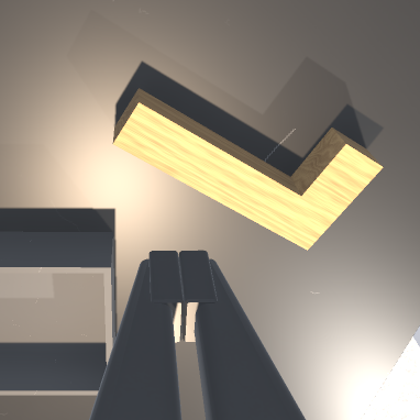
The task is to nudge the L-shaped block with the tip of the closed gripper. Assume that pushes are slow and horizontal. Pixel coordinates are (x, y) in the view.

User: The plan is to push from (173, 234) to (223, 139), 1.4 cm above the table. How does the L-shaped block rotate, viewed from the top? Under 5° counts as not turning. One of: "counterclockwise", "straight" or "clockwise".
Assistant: clockwise
